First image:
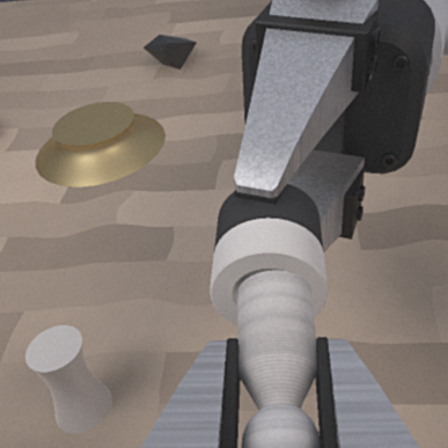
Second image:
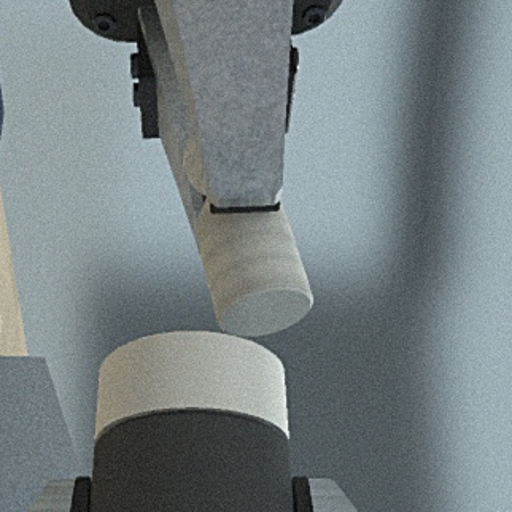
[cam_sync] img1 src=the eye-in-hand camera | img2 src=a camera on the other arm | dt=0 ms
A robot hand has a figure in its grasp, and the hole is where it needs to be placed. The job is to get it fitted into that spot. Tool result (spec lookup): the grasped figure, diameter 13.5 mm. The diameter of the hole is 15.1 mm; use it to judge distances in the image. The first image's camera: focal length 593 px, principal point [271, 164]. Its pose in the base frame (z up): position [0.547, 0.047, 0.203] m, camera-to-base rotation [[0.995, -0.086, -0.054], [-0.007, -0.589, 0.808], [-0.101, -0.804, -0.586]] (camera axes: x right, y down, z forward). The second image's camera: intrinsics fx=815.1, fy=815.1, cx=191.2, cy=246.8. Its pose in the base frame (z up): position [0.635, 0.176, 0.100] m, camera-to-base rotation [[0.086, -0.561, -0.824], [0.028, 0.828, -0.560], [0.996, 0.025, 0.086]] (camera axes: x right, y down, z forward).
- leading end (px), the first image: [274, 289]
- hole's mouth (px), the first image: [268, 295]
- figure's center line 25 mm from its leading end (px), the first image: [280, 429]
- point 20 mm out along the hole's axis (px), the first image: [269, 379]
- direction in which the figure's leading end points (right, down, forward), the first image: [-0.03, -0.72, 0.69]
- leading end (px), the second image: [266, 314]
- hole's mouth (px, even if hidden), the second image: [191, 373]
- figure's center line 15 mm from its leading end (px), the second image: [240, 225]
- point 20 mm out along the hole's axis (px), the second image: [191, 248]
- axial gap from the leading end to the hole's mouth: 8 mm
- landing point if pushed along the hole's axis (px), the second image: [269, 369]
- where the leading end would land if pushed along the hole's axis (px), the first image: [274, 258]
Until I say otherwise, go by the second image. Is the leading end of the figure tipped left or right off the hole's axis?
right
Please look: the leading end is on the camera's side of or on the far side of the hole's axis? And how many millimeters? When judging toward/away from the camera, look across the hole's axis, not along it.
camera's side, 1 mm
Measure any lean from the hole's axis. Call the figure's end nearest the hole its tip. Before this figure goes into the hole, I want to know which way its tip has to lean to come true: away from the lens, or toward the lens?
Toward the lens
